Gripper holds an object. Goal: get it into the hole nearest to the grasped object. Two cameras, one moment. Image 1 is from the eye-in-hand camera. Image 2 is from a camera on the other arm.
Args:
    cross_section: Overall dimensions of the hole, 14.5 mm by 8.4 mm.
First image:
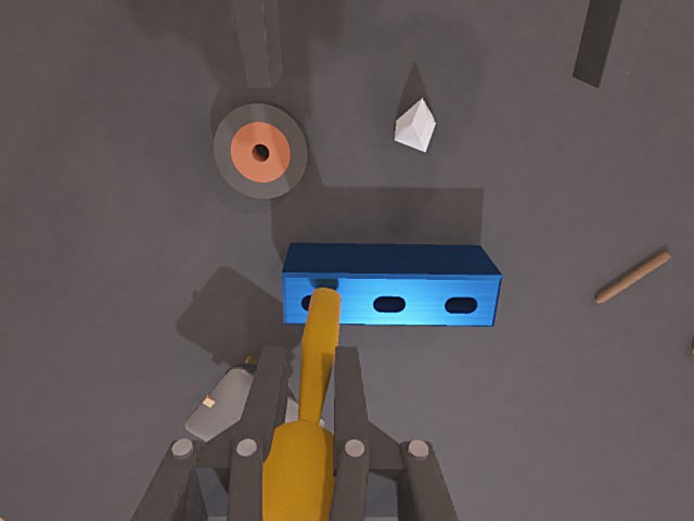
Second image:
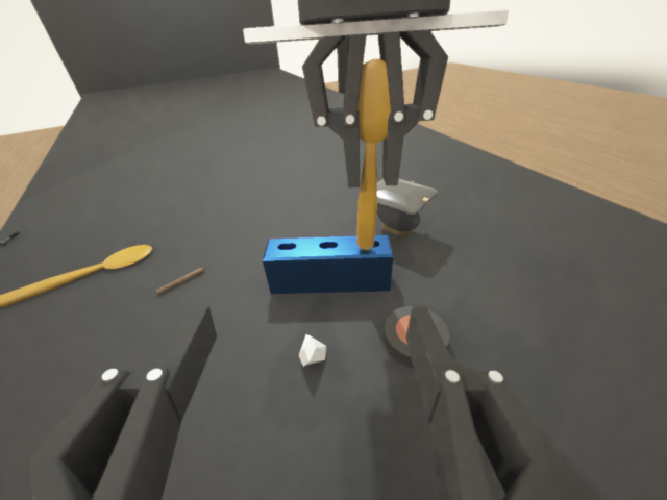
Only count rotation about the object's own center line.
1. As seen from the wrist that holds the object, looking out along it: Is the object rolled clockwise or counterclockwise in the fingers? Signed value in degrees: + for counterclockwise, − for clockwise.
-12.2

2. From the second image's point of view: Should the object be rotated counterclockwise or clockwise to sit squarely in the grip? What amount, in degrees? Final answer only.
12.2 degrees counterclockwise

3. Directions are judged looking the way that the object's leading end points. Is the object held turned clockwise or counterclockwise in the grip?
Clockwise

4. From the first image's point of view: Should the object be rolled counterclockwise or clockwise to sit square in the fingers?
Counterclockwise

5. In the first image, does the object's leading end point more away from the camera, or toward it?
Away
